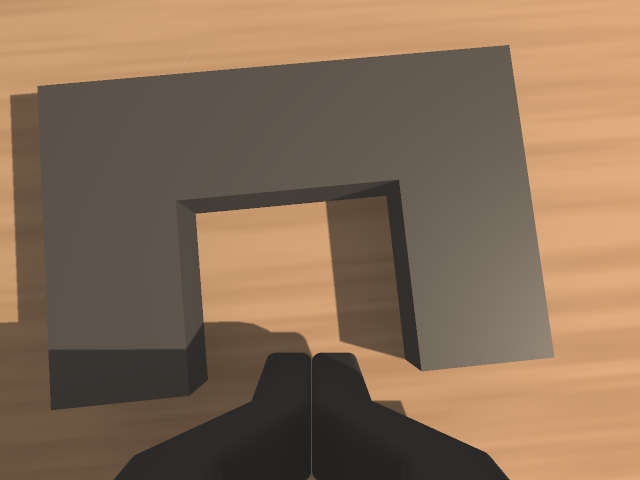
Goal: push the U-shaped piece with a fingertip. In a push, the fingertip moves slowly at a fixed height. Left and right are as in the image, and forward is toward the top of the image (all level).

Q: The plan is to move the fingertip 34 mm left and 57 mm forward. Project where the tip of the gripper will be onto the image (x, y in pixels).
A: (167, 147)

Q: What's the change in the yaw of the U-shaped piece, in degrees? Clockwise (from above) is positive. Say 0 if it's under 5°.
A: 24
